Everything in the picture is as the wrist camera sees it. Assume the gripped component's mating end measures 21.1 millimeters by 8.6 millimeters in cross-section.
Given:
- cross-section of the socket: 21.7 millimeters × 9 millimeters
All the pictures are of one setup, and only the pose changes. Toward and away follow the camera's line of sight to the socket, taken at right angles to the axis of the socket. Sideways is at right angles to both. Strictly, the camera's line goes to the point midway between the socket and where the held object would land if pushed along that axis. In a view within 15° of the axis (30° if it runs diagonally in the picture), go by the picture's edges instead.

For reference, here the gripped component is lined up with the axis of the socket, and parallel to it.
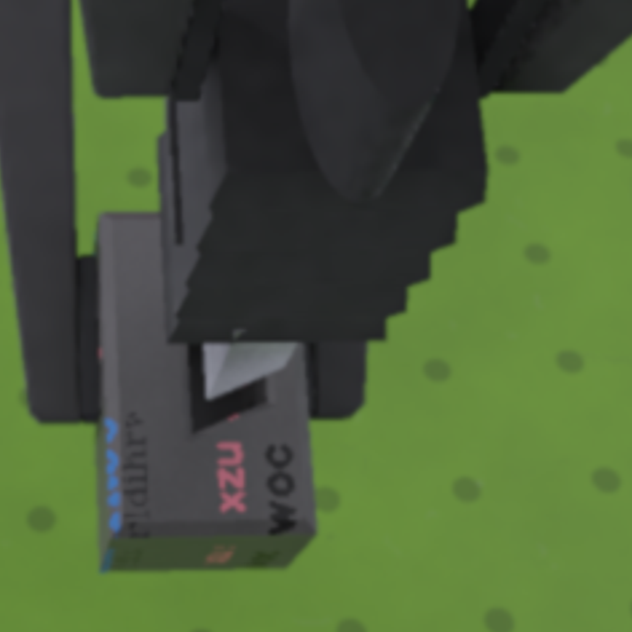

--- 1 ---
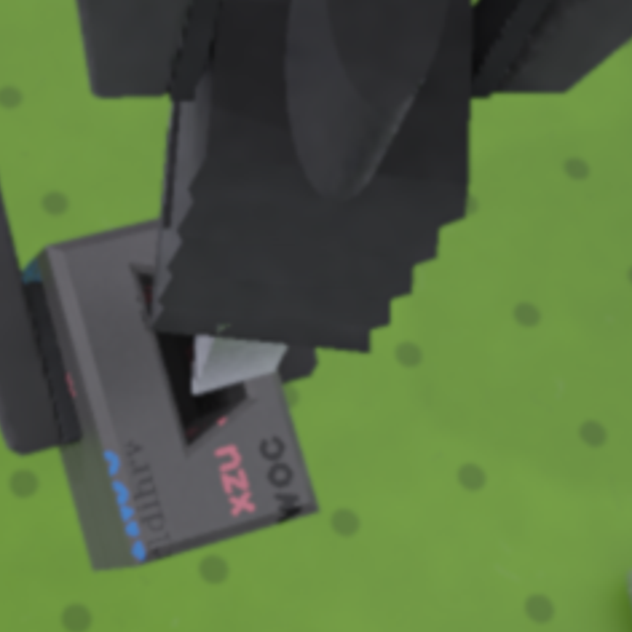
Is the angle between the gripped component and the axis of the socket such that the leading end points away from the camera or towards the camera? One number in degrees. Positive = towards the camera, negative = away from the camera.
-5
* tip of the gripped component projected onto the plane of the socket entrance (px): (193, 332)

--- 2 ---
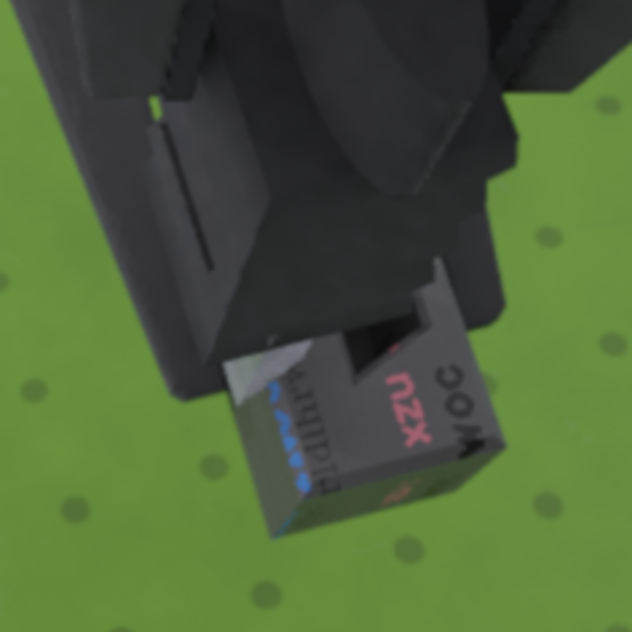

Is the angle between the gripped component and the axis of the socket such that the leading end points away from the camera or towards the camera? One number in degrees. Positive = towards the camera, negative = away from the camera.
0

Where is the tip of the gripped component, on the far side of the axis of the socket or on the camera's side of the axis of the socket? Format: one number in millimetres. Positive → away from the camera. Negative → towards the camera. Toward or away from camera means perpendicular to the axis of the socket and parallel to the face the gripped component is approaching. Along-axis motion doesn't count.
-10.8
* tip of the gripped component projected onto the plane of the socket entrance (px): (243, 312)

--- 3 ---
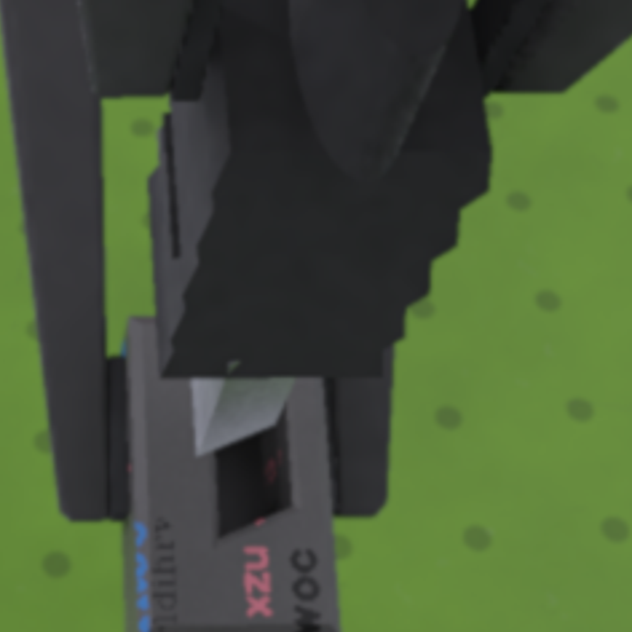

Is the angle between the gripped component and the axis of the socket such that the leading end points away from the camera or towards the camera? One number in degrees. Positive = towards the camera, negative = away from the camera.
7

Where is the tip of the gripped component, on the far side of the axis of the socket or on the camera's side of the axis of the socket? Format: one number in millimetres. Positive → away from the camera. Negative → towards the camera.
0.4
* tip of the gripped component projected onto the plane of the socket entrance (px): (205, 417)

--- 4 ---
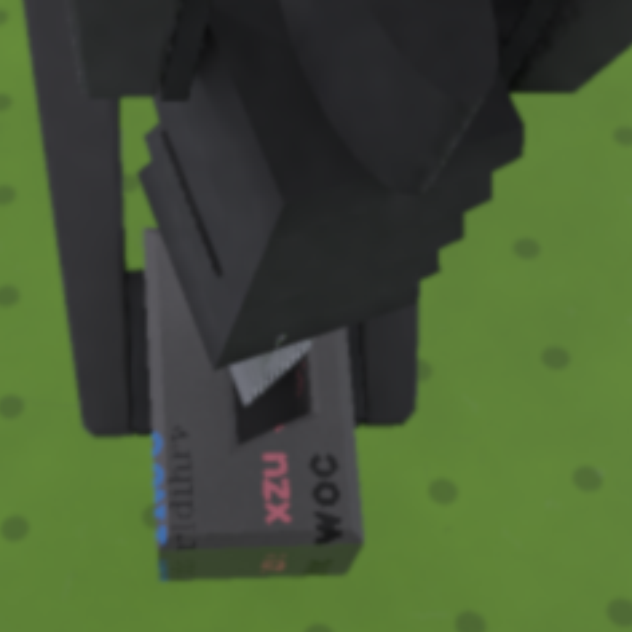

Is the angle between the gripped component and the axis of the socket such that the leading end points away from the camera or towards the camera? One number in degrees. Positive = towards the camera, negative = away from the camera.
1

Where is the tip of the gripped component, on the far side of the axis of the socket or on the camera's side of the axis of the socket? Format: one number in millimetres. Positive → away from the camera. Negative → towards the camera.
0.3
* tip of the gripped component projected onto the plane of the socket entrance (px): (241, 345)

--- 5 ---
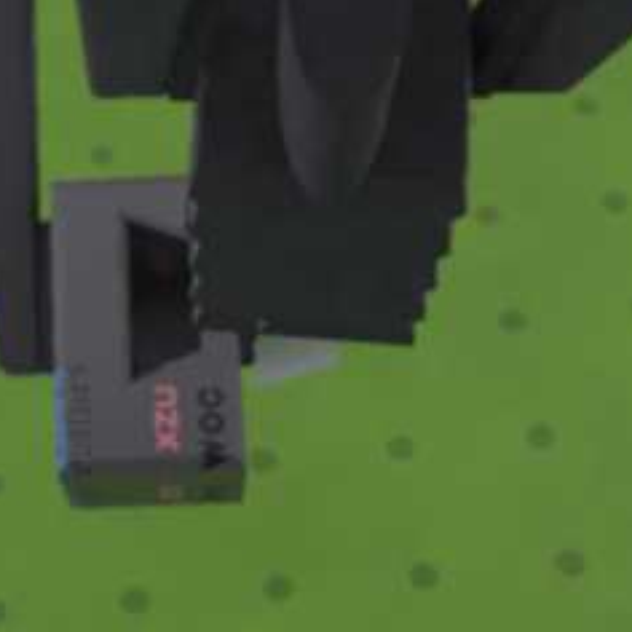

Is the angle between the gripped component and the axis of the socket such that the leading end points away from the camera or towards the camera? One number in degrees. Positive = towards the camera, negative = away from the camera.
0

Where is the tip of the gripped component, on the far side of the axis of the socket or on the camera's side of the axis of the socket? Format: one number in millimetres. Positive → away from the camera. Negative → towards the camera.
-8.9
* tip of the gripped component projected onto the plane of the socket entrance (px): (287, 367)

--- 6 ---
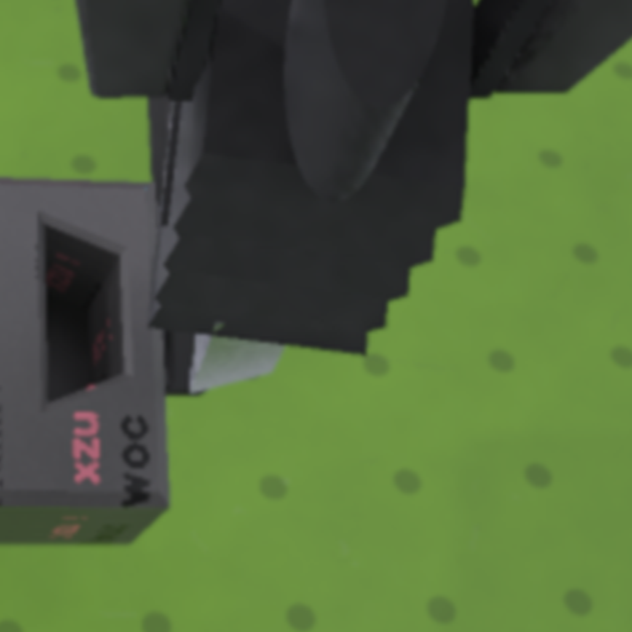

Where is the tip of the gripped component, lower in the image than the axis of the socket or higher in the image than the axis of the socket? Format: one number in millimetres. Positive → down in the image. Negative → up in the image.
2.6
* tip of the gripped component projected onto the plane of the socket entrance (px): (212, 337)
